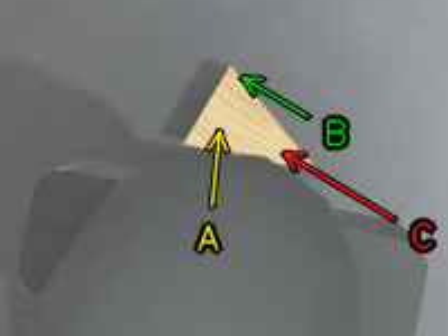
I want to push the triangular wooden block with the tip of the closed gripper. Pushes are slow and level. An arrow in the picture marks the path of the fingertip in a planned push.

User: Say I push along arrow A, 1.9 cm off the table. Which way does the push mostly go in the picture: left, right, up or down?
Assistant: up

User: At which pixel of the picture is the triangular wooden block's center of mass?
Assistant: (244, 125)

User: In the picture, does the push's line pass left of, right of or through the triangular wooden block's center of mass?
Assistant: Left of it

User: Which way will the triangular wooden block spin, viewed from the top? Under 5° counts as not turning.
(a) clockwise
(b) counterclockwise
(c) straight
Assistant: a
